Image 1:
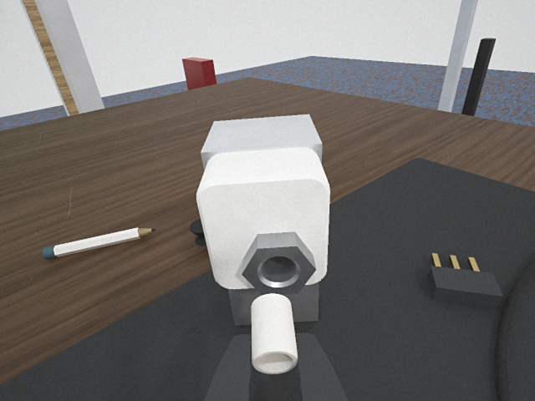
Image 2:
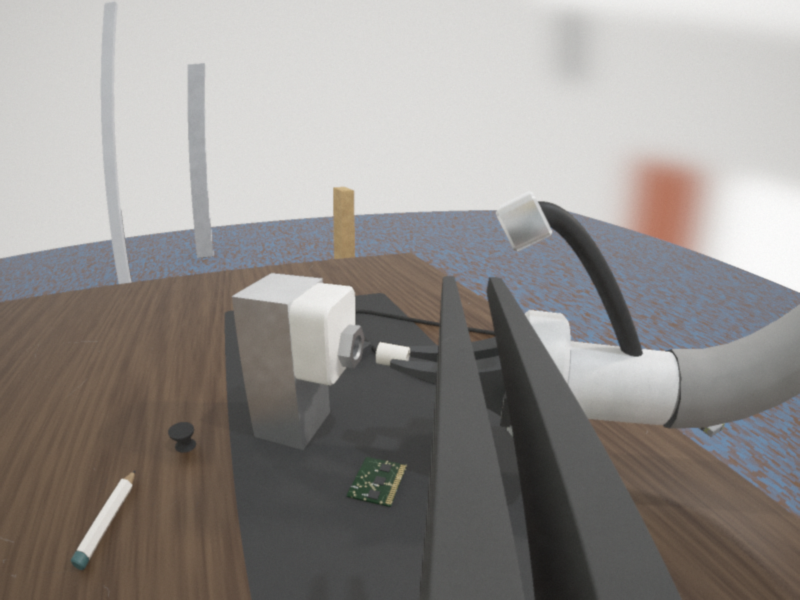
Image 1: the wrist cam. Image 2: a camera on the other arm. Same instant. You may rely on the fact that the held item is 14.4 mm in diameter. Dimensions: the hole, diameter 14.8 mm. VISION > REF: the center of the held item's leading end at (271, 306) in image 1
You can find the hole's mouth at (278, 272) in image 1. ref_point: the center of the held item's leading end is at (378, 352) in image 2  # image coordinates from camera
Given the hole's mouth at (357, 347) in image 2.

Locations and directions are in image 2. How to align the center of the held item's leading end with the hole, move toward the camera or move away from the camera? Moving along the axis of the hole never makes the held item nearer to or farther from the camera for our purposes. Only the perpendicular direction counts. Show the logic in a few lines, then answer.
Image 2: leading end at (378, 352), hole at (357, 347)
Image 1: leading end at (271, 306), hole at (278, 272)
Let g be the gap along the axis, d the offset away from image 2's camera, and s the offset downward in image 2
s ≈ 1.6 mm
In image 2 it looks 15.0 mm out along the axis: 0.95 g + 0.32 d = 15.0
In image 1 it looks -3.5 mm across the axis (right is positive): 0.88 d - 0.48 s = -3.5
Solving: g = 16.8 mm, d = -3.1 mm
So: away
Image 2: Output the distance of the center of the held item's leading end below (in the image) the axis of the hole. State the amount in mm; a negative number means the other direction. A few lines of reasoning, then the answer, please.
Leading end at (378, 352), hole at (357, 347)
Gap along the axis ≈ 16.9 mm
Pushed straight in, it lands at (355, 349)
Its miss has a component of 2.3 px down in the image
Scale that way ≈ 1.43 px/mm
Offset = 2.3 / 1.43 = 1.6 mm
So: 1.6
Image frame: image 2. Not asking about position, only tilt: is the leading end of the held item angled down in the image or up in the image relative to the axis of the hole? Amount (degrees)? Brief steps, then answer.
Leading end at (378, 352)
20 mm back along its center line: (407, 358)
If it were straight, that would be at (407, 357)
The difference has a component of 0.9 px down in the image
At about 1.48 px/mm, that's 0.9 / 1.48 = 0.6 mm
Its back end leans asin(0.6 / 20) = 2° that way, so its leading end points up in the image
So: up, 2°
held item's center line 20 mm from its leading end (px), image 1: (275, 362)
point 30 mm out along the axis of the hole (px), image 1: (283, 339)
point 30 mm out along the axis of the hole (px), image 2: (398, 353)
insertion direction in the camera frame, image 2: [-0.96, -0.12, 0.24]
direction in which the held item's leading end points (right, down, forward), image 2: [-0.97, -0.16, 0.19]
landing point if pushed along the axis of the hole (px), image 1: (270, 272)
